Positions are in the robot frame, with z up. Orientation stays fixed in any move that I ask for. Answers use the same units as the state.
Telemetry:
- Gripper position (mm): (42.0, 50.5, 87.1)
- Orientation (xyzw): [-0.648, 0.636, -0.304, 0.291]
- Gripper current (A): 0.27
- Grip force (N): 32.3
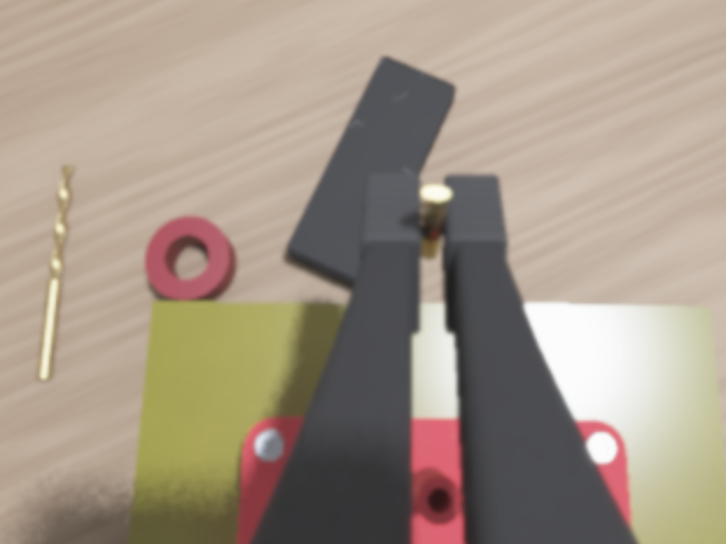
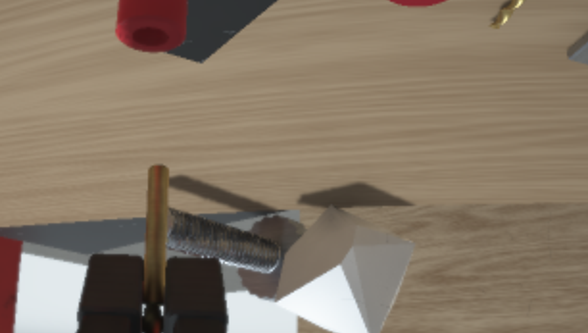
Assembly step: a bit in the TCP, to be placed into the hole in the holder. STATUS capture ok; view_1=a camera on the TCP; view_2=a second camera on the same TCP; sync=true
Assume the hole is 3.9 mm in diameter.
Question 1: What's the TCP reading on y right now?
50.5 mm
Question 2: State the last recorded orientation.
[-0.648, 0.636, -0.304, 0.291]
